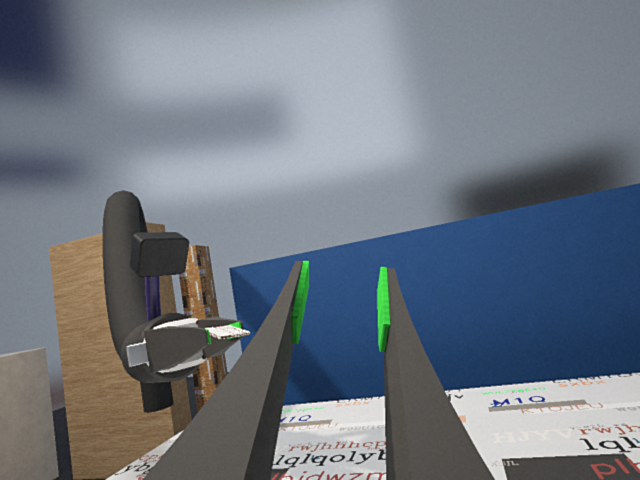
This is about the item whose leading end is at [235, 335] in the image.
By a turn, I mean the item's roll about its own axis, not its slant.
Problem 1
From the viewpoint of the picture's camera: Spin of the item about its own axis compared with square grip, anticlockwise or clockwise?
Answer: clockwise

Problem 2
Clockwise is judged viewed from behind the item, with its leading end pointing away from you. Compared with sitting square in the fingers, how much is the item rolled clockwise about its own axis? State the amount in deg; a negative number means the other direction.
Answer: -5
